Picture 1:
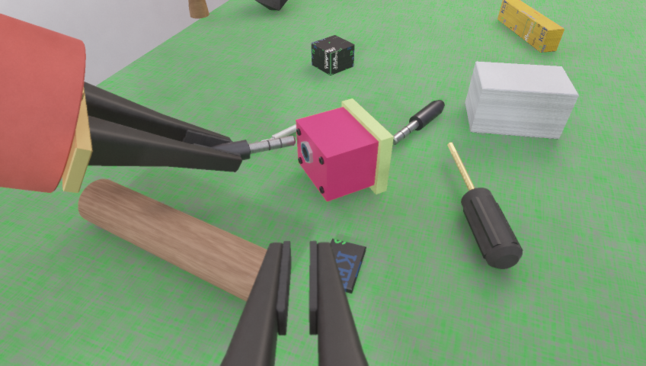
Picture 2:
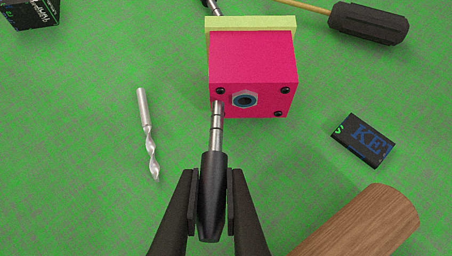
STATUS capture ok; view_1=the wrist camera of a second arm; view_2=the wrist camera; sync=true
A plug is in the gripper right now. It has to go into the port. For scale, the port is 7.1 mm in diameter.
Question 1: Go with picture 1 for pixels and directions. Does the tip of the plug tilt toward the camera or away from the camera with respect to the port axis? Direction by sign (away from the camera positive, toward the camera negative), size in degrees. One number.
0
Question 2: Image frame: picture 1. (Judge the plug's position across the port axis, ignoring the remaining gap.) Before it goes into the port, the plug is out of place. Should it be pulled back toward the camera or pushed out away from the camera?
Pulled back
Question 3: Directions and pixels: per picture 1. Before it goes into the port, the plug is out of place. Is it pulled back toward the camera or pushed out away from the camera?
Pushed out
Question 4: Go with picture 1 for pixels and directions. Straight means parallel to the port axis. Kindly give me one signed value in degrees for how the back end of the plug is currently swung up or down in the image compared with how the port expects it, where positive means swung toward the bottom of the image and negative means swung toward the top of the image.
-5°
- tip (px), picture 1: x=294, y=140
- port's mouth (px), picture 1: x=305, y=152
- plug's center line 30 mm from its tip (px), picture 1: x=247, y=149
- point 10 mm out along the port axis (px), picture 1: x=290, y=157
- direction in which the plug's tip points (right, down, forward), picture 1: [0.92, -0.22, 0.33]
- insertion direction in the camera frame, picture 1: [0.90, -0.30, 0.32]
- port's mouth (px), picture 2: x=244, y=101
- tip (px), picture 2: x=218, y=102
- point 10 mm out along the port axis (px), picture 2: x=245, y=118
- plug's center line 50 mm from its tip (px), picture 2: x=211, y=200
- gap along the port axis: 1 mm
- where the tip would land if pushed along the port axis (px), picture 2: x=218, y=100
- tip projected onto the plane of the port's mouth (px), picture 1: x=296, y=139
